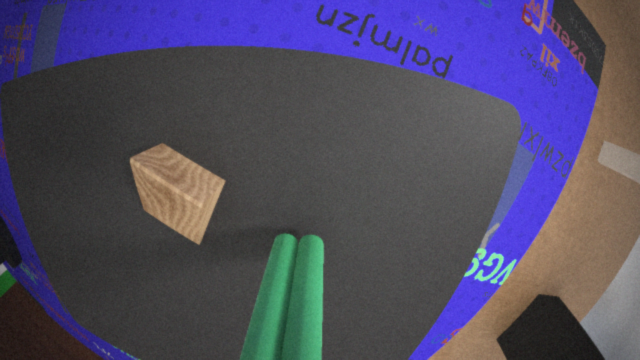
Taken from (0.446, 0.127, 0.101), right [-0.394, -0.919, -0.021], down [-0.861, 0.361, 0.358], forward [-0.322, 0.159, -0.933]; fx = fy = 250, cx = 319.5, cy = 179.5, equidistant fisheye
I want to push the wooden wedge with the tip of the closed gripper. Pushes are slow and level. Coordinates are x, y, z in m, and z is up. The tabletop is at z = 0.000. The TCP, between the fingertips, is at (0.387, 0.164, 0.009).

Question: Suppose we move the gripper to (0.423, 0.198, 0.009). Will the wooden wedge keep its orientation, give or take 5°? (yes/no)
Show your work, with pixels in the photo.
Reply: The push goes from (298, 247) to (200, 206).
In the photo, it goes mostly left.
The center of mass is at (175, 194).
The push's line passes through the center of mass.
Pushing left, through the center of mass, slides it with almost no turn.
Answer: yes
